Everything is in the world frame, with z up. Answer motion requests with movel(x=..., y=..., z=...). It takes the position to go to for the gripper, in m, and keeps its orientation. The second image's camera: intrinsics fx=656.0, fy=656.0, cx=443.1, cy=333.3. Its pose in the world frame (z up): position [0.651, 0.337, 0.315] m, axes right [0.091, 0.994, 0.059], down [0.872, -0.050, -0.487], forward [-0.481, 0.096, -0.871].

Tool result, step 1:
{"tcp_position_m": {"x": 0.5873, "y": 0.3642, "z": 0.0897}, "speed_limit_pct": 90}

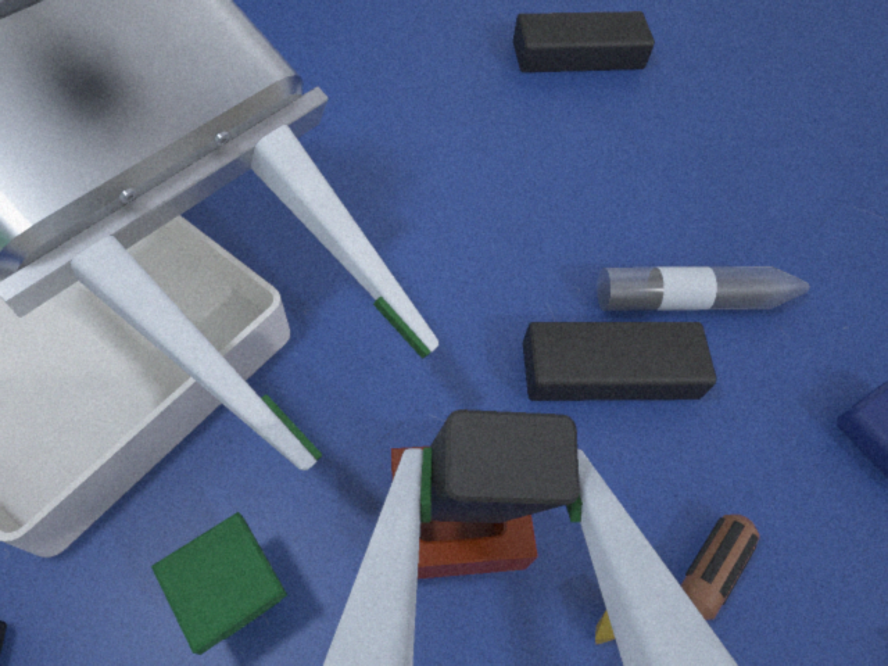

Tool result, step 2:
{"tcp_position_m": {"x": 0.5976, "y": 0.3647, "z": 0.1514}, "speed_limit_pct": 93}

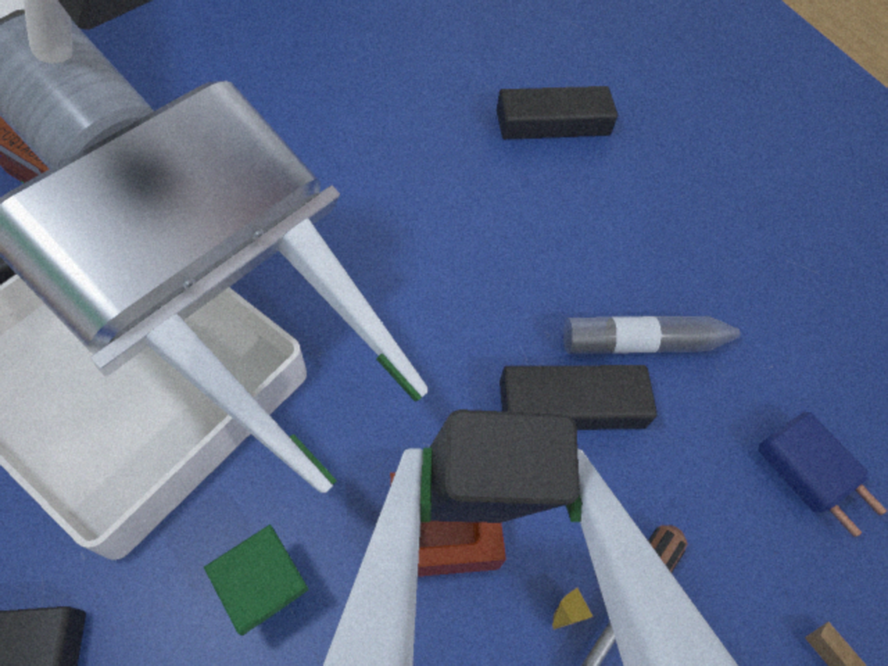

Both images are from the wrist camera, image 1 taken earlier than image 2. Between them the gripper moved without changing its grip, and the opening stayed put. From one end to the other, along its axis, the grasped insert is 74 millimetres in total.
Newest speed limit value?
93%

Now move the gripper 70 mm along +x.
movel(x=0.6676, y=0.3647, z=0.1514)
